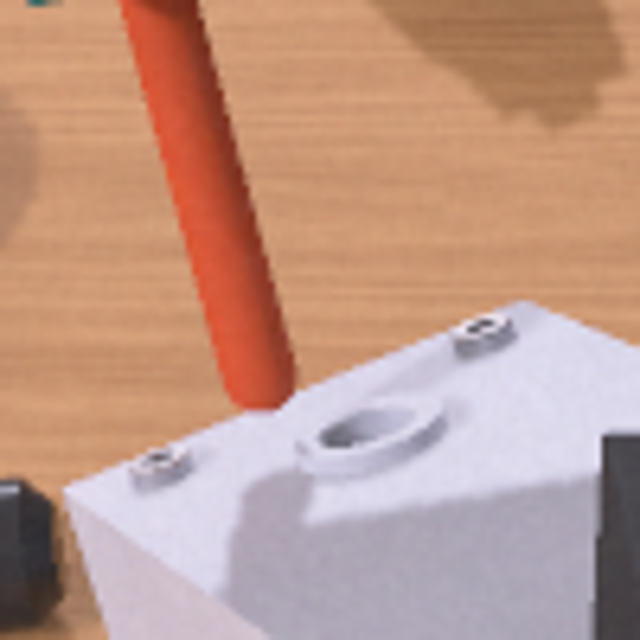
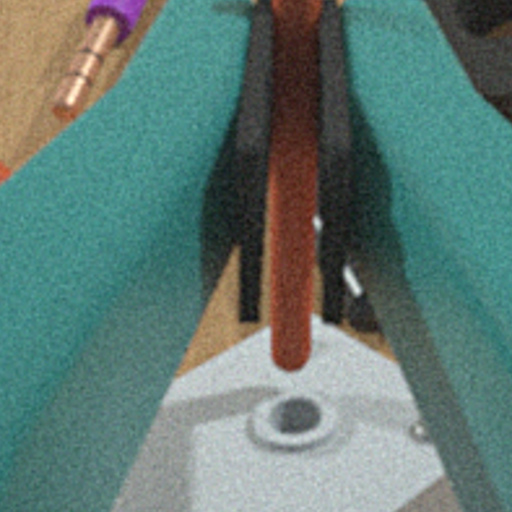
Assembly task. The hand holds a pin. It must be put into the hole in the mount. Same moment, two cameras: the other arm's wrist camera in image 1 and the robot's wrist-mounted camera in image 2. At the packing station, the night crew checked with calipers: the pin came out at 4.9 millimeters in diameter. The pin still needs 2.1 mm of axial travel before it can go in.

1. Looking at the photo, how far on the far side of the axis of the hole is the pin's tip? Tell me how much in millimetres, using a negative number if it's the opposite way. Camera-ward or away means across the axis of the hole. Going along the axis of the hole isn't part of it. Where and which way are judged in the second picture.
6.1

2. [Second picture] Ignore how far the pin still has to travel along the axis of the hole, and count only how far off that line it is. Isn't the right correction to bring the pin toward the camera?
Yes

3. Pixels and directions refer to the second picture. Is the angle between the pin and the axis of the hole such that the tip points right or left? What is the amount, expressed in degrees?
7 deg left

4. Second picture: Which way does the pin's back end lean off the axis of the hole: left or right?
right
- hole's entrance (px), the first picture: (367, 425)
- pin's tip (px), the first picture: (269, 411)
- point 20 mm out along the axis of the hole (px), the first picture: (280, 134)
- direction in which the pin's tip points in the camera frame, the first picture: [0.25, 0.95, 0.19]
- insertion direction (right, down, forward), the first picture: [0.27, 0.91, 0.31]
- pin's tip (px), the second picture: (290, 368)
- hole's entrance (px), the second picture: (295, 415)
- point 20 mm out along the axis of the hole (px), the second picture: (274, 276)
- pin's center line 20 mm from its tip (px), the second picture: (292, 226)
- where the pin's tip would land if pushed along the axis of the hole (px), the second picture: (292, 381)
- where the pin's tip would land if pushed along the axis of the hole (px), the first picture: (278, 441)

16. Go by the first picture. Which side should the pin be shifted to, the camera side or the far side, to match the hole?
The camera side, 2.0 mm.

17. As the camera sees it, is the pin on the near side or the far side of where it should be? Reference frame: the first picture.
the far side
